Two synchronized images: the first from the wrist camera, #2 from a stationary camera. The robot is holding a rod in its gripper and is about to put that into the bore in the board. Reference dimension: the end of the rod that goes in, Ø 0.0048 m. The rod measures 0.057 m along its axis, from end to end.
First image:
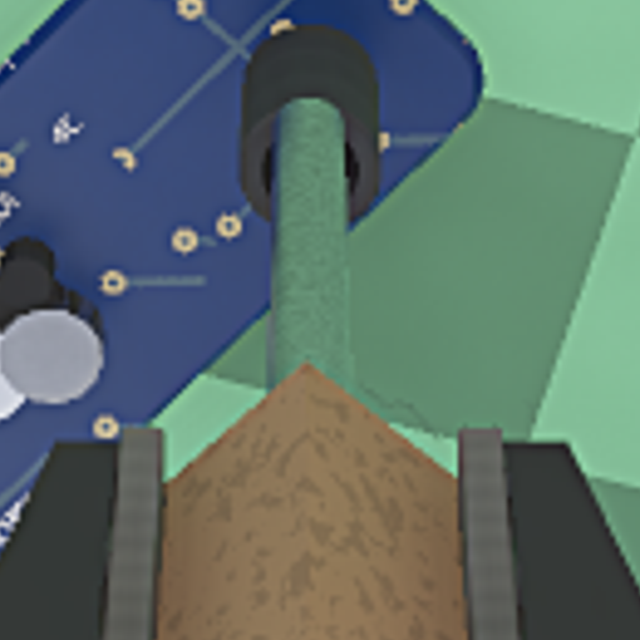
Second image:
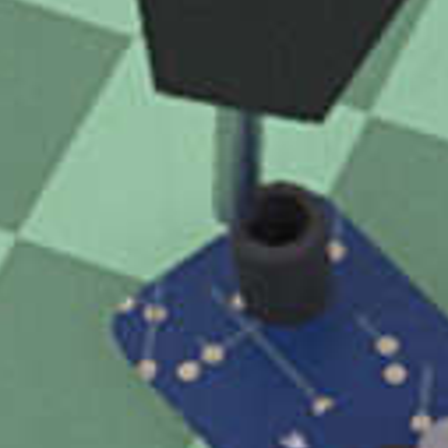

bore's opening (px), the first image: (310, 171)
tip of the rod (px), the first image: (308, 125)
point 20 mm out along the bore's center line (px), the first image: (309, 333)
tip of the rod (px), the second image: (235, 210)
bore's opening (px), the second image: (276, 219)
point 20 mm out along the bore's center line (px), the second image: (260, 103)
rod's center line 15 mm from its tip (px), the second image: (239, 125)
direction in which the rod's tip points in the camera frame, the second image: [-0.11, 0.55, 0.83]
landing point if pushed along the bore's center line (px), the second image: (236, 216)
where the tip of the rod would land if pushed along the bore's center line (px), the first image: (308, 117)
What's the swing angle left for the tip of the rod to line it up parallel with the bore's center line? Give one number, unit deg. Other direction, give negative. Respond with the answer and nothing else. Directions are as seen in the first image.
-0.2
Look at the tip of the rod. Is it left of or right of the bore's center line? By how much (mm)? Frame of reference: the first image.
left, 0.1 mm
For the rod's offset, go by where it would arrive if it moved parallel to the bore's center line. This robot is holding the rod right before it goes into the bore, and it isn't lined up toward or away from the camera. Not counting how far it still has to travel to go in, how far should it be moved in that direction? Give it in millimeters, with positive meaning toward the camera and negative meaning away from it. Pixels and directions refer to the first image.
-4.0 mm
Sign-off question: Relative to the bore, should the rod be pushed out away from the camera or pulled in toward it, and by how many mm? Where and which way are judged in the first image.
Out away from the camera, 4.0 mm
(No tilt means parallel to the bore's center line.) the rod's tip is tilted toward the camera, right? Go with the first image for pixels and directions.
yes
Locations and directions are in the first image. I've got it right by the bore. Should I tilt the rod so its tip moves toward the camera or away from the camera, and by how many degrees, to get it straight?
Tip away from the camera, 6.6°
